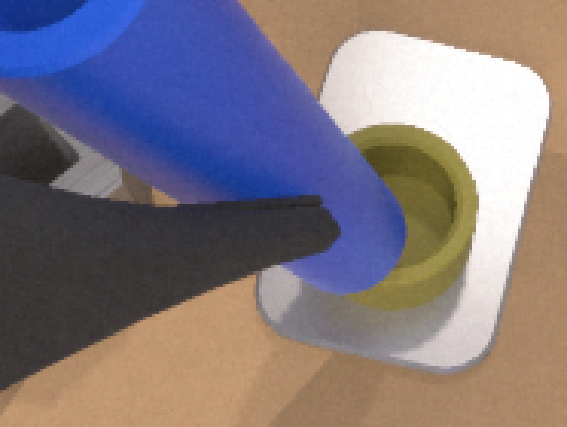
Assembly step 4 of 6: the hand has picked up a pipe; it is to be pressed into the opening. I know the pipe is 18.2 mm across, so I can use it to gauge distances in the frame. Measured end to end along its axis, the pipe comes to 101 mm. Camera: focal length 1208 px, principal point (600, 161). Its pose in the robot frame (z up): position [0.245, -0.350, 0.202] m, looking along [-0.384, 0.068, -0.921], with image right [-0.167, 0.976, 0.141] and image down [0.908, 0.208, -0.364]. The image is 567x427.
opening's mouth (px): (392, 201)
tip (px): (346, 233)
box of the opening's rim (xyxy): [327, 142, 456, 262]
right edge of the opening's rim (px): (456, 194)
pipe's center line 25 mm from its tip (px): (304, 196)
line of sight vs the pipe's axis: 17 degrees
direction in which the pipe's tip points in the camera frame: [0.01, 0.25, 0.97]
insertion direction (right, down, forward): [-0.14, 0.36, 0.92]
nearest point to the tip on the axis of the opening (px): (391, 188)
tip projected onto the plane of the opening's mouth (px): (348, 244)
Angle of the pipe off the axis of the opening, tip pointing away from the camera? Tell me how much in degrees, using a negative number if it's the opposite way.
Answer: 5
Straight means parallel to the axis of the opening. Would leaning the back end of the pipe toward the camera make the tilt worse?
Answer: Yes
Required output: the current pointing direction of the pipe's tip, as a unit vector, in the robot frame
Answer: [-0.15, 0.13, -0.98]
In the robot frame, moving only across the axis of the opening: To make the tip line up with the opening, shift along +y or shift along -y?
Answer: +y
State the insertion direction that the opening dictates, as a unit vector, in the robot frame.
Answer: [0.00, 0.00, -1.00]
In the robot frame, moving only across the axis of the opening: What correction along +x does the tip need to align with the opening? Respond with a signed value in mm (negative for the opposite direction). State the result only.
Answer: -8.4
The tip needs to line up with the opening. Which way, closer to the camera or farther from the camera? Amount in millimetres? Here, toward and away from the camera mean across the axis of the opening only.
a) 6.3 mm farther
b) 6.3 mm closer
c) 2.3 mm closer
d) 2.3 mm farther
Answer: a
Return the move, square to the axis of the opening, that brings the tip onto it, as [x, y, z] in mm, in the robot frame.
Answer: [-8.4, 4.9, 0.0]
